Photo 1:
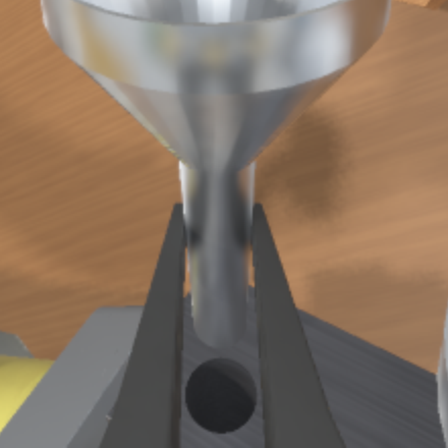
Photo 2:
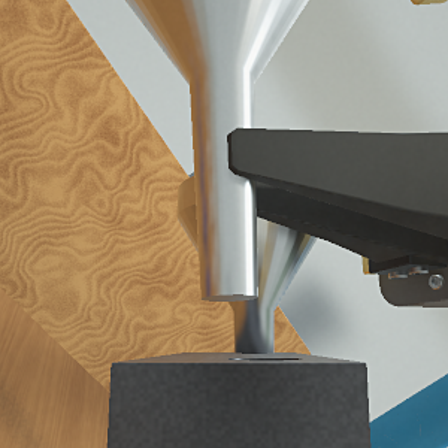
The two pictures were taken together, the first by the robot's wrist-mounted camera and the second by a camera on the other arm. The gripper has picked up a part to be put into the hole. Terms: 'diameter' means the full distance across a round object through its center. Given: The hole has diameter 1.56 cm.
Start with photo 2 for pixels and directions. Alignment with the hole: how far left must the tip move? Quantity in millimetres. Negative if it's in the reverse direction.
-7
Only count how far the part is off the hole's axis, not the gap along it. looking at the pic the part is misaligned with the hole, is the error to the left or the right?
to the left
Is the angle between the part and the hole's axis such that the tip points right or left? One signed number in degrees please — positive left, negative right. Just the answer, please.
-2
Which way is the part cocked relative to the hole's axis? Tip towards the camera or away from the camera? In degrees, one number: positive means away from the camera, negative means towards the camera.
-1
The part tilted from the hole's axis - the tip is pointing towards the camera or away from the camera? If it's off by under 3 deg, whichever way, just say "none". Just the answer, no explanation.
none
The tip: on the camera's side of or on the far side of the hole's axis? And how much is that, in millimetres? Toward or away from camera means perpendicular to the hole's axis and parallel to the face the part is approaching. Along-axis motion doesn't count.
4 mm to the camera's side
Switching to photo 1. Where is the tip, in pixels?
(220, 322)
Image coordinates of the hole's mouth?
(220, 393)
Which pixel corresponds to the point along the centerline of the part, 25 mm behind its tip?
(218, 239)
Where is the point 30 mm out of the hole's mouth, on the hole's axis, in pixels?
(212, 302)
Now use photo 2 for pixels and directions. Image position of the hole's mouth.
(264, 359)
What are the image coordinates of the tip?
(229, 298)
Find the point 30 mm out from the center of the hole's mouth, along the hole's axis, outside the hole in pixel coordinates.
(263, 217)
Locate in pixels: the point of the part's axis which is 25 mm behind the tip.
(225, 181)
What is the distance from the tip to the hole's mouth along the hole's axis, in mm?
12
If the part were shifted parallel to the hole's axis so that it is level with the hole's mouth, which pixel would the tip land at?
(229, 359)
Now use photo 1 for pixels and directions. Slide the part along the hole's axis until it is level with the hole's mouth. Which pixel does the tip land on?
(222, 357)
